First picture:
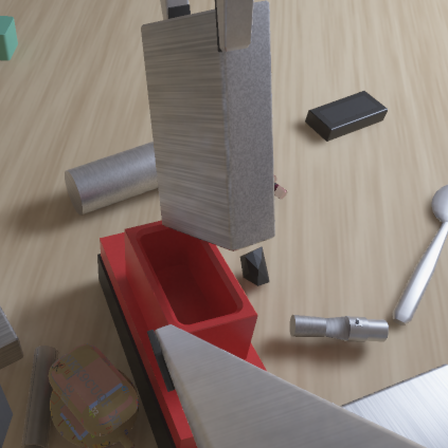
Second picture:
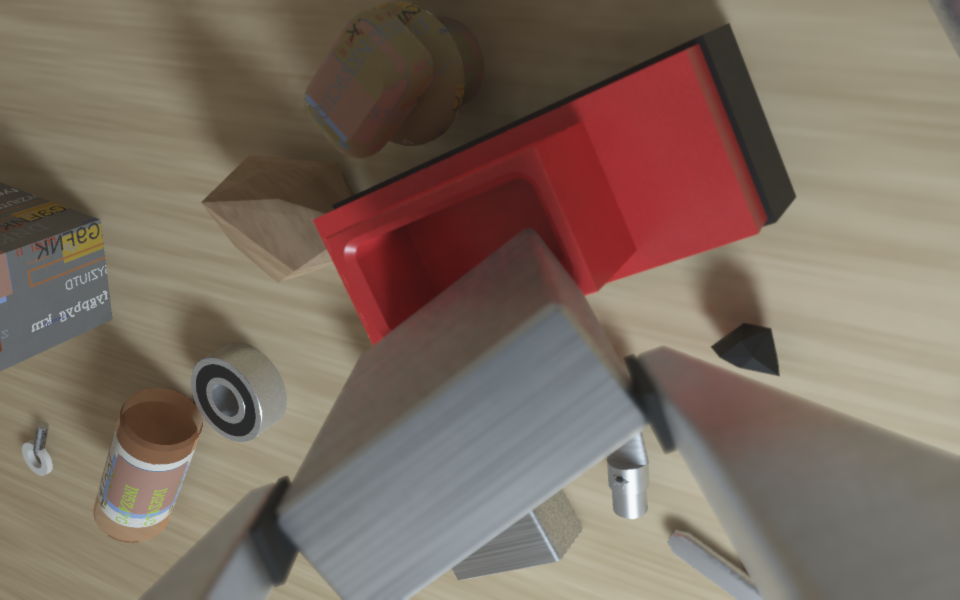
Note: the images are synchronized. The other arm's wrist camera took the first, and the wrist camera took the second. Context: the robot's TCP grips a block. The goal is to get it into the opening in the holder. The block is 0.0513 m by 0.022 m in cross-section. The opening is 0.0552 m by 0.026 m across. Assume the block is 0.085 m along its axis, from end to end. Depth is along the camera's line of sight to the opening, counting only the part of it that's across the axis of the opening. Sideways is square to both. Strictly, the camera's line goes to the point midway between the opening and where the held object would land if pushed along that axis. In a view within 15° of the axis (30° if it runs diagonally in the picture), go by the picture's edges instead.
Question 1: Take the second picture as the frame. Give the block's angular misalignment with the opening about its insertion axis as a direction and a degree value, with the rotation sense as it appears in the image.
anticlockwise 14 deg
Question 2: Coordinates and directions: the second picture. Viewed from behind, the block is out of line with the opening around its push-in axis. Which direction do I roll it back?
Clockwise
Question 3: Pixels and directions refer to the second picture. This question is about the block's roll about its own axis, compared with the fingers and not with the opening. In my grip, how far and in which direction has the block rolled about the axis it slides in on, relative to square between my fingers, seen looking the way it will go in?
18° counterclockwise
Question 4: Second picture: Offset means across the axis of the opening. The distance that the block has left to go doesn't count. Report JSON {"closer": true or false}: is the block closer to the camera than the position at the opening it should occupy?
{"closer": true}
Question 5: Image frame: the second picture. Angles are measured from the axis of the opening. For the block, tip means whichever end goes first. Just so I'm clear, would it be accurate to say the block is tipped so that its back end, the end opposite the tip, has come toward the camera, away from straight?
Yes
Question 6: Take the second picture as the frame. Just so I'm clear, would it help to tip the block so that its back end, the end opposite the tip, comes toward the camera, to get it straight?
No
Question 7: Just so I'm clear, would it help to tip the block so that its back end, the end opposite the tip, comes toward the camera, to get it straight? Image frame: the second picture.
No
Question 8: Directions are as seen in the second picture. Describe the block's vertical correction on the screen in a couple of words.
Move it up
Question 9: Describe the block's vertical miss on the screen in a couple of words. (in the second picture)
Too far down
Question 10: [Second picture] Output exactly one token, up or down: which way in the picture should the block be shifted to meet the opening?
up
